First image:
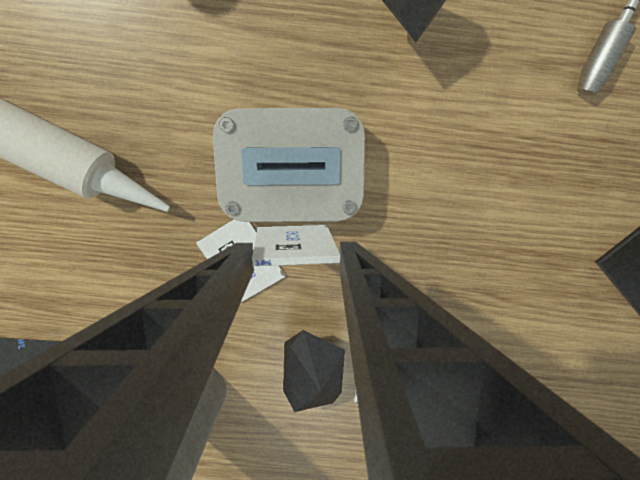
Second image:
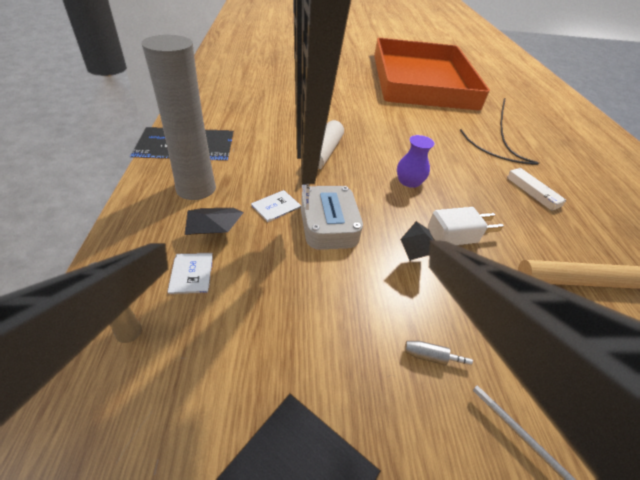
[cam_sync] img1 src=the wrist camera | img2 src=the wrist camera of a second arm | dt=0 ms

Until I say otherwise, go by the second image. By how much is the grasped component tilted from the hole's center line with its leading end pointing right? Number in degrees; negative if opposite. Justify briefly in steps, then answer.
Leading end at (305, 198)
10 mm back along its center line: (305, 187)
If it were straight, that would be at (306, 186)
The difference has a component of 0.4 px left
At about 1.43 px/mm, that's 0.4 / 1.43 = 0.3 mm
Its back end leans asin(0.3 / 10) = 2° that way, so its leading end points right
Final answer: +2

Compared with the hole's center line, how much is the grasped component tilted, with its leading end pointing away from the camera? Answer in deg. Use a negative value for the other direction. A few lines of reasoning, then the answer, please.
Leading end at (305, 198)
10 mm back along its center line: (305, 187)
If it were straight, that would be at (306, 186)
The difference has a component of 0.9 px toward the camera
At about 0.87 px/mm, that's 0.9 / 0.87 = 1.0 mm
Its back end leans asin(1.0 / 10) = 6° that way, so its leading end points away from the camera
Final answer: +6

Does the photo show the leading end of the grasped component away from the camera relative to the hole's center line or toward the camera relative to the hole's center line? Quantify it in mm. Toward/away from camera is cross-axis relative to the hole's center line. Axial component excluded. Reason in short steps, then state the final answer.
Leading end at (305, 198), hole at (332, 206)
Gap along the axis ≈ 9.6 mm
Pushed straight in, it lands at (304, 208)
Its miss has a component of 4.2 px toward the camera
Scale that way ≈ 0.87 px/mm
Offset = 4.2 / 0.87 = 4.8 mm
Final answer: 4.8 mm toward
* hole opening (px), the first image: (291, 166)
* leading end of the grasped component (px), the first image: (292, 228)
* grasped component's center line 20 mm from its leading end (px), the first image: (294, 247)
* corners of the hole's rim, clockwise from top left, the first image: (256, 162), (325, 162), (325, 169), (256, 170)
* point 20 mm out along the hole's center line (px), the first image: (286, 171)
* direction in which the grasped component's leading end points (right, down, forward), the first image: [-0.10, -0.30, 0.95]
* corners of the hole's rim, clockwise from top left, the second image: (327, 196), (331, 196), (336, 217), (333, 218)
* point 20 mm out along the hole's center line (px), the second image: (335, 185)
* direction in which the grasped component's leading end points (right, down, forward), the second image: [-0.05, 0.63, 0.78]
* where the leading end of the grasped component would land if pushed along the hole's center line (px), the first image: (294, 222)
